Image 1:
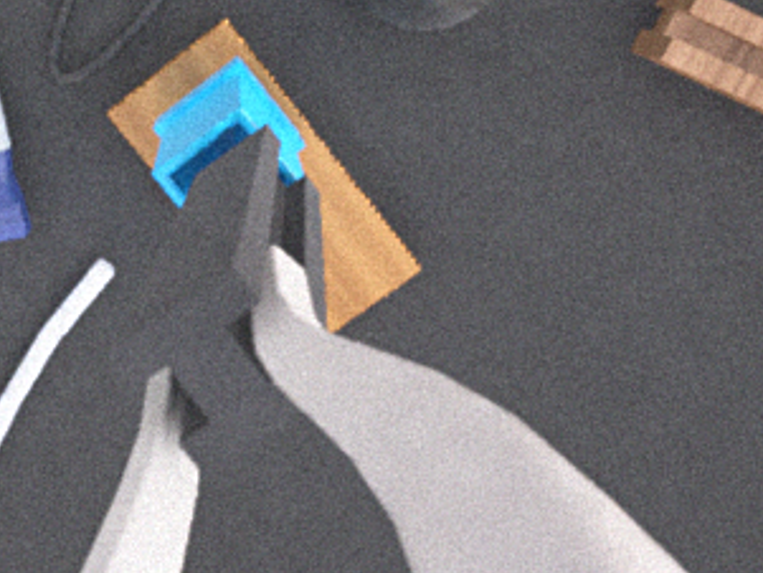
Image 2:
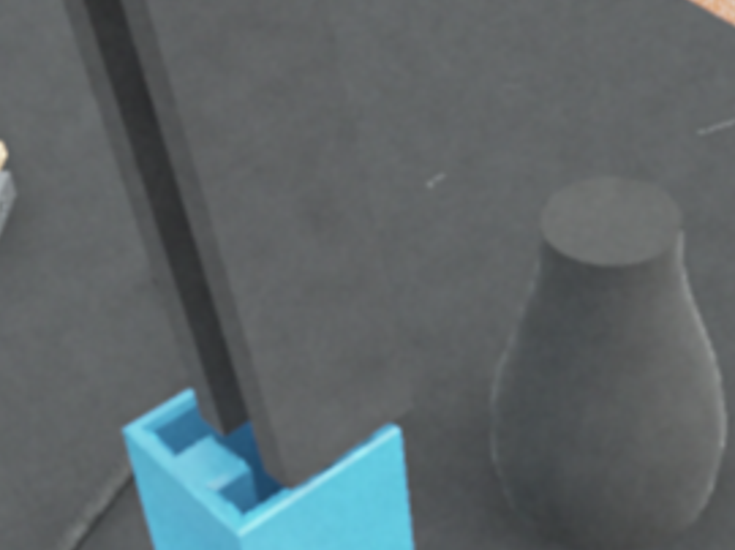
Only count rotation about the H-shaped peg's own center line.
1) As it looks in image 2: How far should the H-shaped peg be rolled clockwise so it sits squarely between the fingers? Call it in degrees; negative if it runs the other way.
-11
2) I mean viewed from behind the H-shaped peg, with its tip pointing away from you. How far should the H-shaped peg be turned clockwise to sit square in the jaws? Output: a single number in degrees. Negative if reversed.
-11
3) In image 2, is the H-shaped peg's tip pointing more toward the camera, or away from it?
away
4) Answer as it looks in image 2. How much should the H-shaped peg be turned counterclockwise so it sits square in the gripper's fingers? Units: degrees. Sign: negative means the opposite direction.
11
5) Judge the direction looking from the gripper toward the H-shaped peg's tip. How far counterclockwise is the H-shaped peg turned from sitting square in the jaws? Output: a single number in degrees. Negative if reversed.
-11
